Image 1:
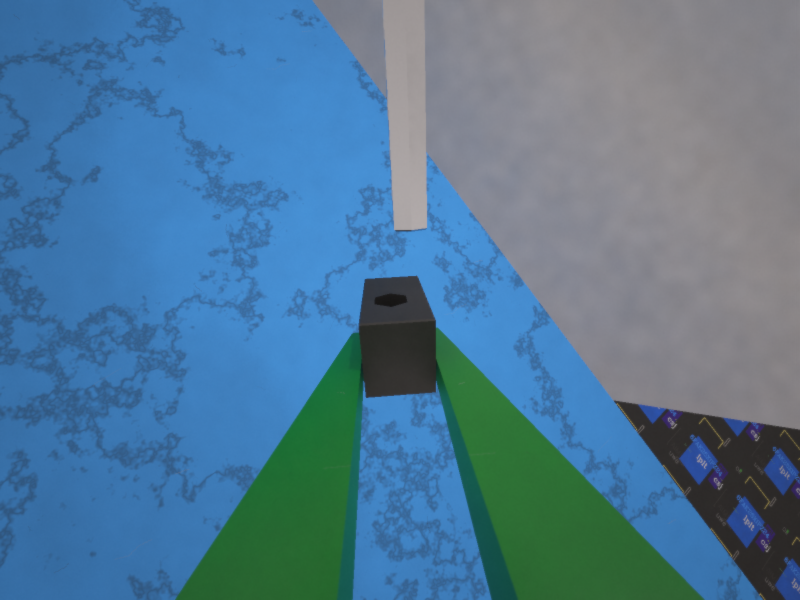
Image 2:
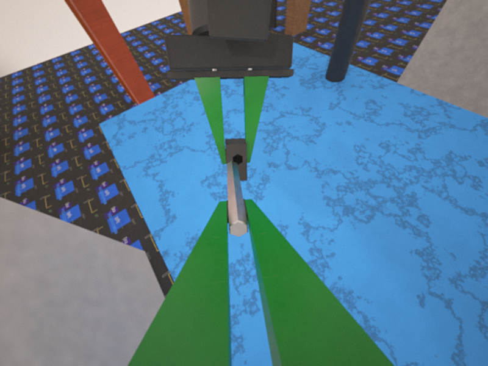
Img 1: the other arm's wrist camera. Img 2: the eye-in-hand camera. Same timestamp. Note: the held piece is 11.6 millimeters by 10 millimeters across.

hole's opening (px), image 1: (390,299)
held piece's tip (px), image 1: (409,229)
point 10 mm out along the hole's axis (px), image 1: (389,271)
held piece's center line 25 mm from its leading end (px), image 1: (407,139)
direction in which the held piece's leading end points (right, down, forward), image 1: [0.04, 0.94, 0.35]
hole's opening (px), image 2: (237,159)
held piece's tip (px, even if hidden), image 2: (232,166)
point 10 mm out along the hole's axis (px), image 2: (238,162)
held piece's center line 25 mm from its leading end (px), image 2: (233,176)
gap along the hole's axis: 23.7 mm
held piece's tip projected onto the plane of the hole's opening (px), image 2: (231,158)
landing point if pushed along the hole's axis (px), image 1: (411,299)
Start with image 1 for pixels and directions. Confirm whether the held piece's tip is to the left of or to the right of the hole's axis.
right
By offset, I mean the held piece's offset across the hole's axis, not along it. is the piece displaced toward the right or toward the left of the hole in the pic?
toward the right
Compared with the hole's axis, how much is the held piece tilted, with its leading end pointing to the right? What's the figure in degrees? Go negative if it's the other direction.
0.1
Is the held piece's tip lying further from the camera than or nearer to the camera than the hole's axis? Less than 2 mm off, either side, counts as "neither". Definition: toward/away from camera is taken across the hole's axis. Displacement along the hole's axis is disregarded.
neither
